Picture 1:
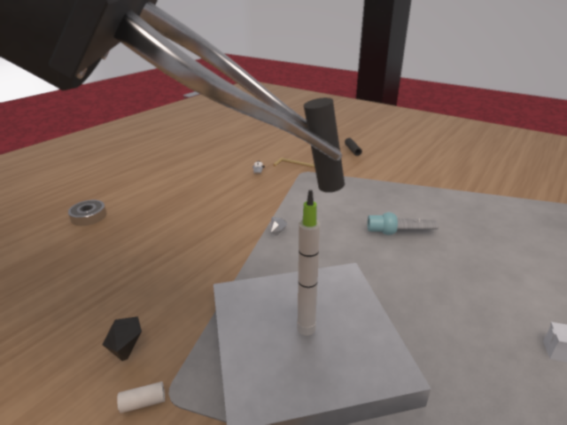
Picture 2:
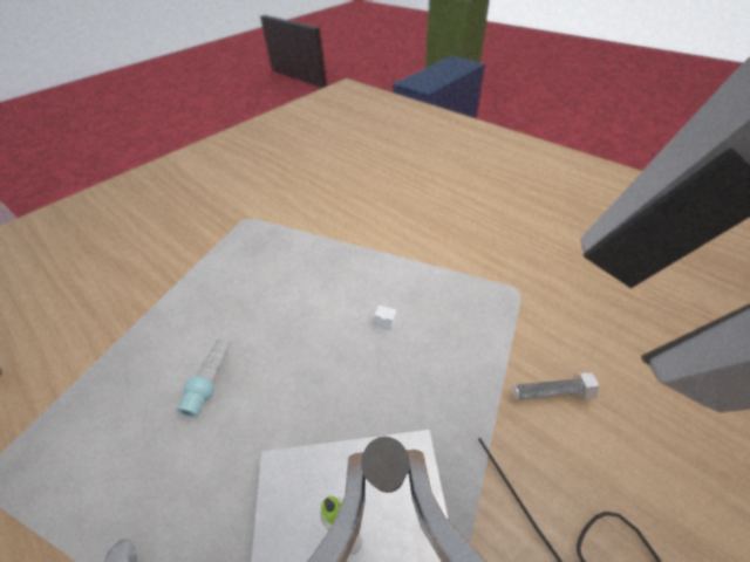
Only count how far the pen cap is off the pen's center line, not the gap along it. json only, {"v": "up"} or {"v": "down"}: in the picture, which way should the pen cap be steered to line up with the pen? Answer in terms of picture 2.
{"v": "down"}
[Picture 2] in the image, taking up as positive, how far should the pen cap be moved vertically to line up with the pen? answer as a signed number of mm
-6.0 mm
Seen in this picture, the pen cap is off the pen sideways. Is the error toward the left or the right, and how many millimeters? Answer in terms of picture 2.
Toward the right, 23.6 mm
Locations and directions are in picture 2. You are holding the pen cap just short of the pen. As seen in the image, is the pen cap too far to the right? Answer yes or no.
Yes
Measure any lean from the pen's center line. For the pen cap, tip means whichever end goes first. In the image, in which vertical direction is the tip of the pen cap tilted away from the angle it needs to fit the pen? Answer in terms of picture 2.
Up
